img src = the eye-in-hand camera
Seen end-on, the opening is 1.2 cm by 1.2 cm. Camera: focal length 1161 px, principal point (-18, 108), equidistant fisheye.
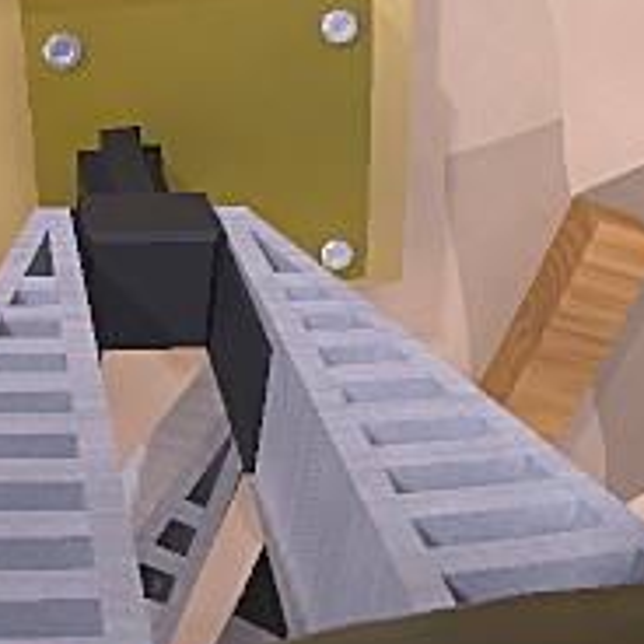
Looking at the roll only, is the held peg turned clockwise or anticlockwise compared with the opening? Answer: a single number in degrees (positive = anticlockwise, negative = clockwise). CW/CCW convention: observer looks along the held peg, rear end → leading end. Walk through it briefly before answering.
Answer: Across its leading end, its midline runs from (76, 165) to (153, 165)
Matched to the opening, that would run from (76, 169) to (153, 161)
So it's rolled about 6° clockwise
=> -6
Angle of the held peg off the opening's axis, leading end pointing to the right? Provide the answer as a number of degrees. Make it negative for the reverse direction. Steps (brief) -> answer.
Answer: Leading end at (115, 165)
30 mm back along its center line: (139, 255)
If it were straight, that would be at (139, 255)
The difference has a component of 0.0 px to the left
At about 7.79 px/mm, that's 0.0 / 7.79 = 0.0 mm
Its rear end leans asin(0.0 / 30) = 0° that way
=> 0
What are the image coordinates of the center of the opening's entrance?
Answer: (123, 164)
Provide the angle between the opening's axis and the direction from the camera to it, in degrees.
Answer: 24
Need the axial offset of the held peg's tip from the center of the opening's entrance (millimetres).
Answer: 0.2
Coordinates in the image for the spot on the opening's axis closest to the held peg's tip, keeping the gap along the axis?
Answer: (123, 164)
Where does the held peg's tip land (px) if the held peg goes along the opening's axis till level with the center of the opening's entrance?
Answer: (115, 165)
